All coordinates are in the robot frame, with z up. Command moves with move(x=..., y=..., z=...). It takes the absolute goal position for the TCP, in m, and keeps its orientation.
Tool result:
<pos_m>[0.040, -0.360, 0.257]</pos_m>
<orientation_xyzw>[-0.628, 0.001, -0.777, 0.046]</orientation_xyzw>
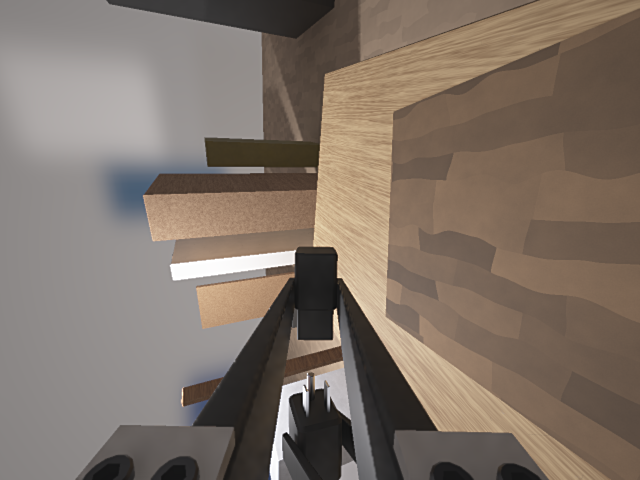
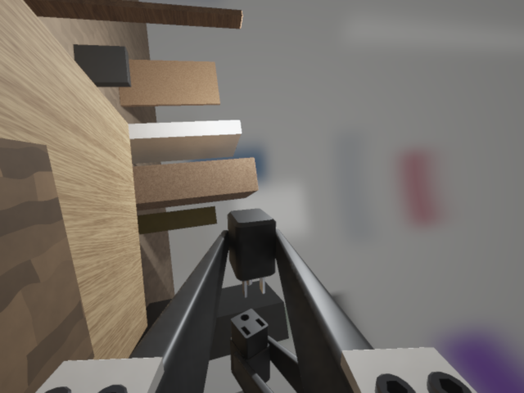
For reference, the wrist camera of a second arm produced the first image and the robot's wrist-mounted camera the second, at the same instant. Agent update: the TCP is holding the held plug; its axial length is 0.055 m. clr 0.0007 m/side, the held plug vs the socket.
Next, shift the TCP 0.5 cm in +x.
move(x=0.045, y=-0.360, z=0.257)
